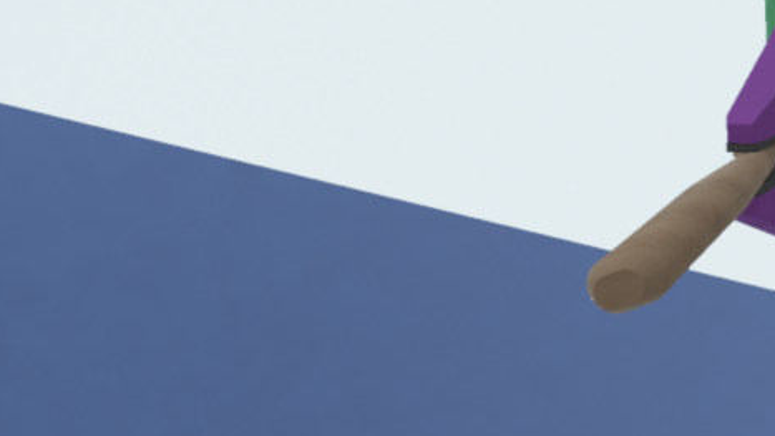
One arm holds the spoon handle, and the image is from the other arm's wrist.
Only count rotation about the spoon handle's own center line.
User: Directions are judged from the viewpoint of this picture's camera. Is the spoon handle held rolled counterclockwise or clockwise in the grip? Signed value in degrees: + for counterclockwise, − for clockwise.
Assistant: 21

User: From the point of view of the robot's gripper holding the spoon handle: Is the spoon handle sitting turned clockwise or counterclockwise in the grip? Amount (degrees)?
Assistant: 21 deg clockwise

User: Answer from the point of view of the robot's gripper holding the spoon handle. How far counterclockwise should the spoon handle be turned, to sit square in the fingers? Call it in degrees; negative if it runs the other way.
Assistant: 21

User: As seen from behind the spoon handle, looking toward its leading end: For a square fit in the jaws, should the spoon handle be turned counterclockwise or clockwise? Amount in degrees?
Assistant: 21 deg counterclockwise

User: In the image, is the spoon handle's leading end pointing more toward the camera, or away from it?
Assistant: toward
